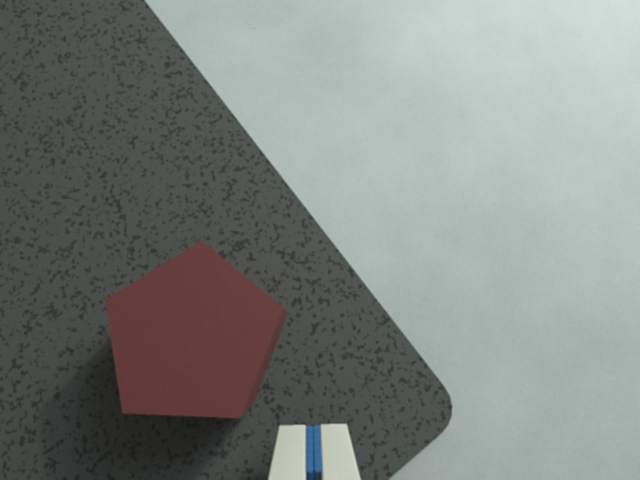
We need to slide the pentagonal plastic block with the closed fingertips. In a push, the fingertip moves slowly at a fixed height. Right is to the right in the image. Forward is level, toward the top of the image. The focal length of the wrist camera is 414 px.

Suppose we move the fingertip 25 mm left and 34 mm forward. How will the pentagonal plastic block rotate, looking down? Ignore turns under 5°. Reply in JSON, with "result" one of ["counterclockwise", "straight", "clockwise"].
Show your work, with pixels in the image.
The push goes from (313, 446) to (240, 336).
In the image, it goes mostly up.
The center of mass is at (202, 333). Projected to the push's height, it's at (206, 334).
The push's line passes right of the center of mass.
Pushing up, right of the center of mass, turns it counterclockwise.
Answer: {"result": "counterclockwise"}
